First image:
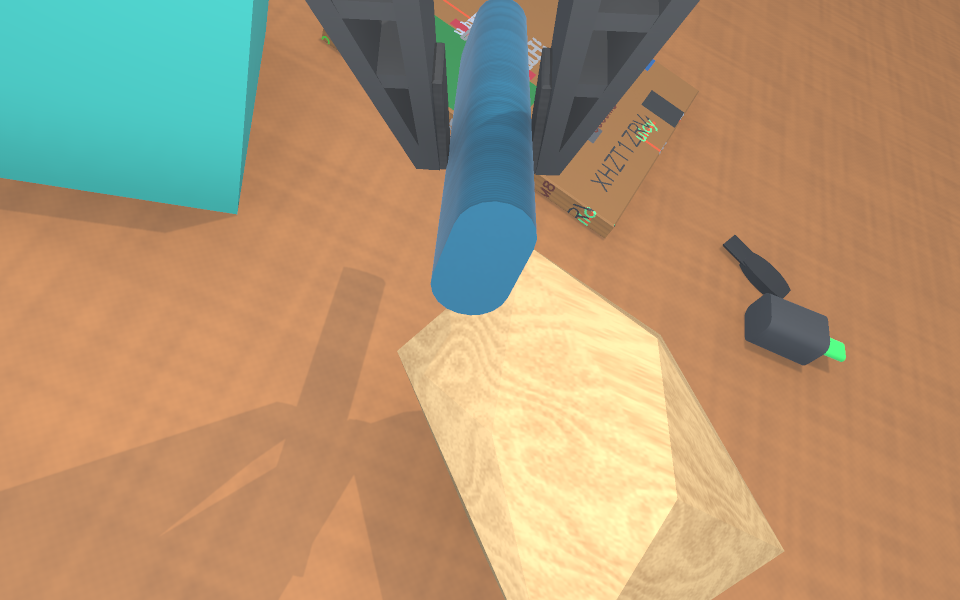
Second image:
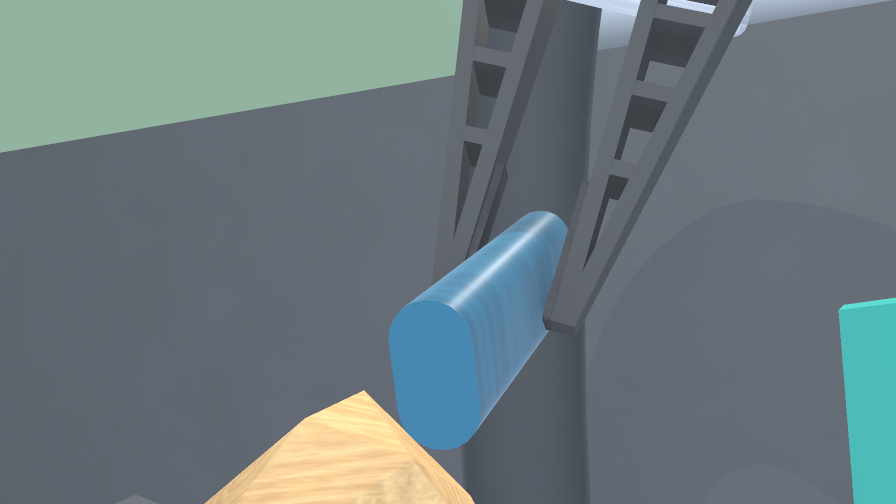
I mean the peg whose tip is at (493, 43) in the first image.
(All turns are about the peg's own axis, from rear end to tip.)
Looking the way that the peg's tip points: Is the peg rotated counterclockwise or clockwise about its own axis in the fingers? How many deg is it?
19° clockwise

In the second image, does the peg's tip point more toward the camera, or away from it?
toward

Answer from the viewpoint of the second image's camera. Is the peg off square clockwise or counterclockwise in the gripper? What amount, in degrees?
19° counterclockwise

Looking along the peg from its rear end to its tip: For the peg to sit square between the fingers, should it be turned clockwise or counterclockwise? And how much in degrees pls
19° counterclockwise
